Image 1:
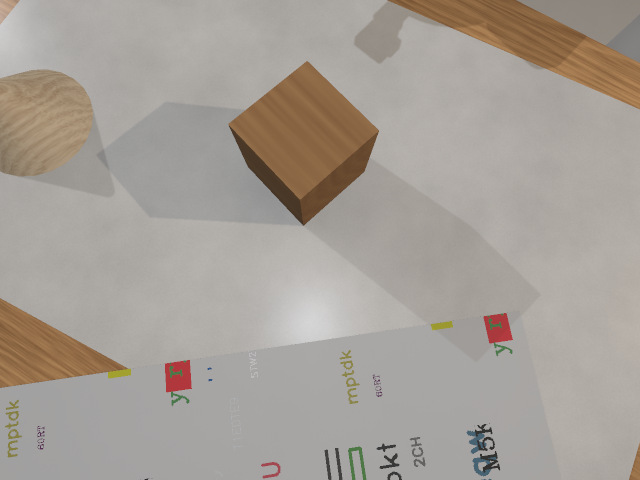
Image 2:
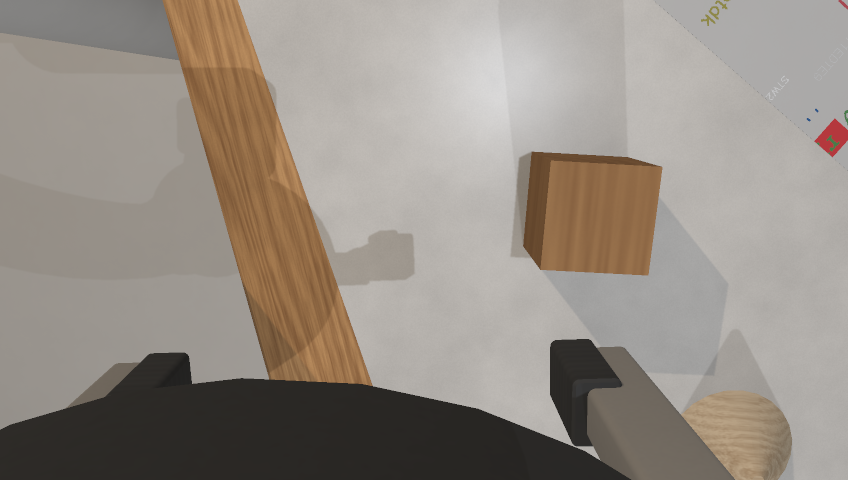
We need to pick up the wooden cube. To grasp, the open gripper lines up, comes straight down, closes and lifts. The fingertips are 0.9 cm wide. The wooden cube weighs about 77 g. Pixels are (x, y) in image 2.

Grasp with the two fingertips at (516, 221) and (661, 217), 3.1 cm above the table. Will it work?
Yes.
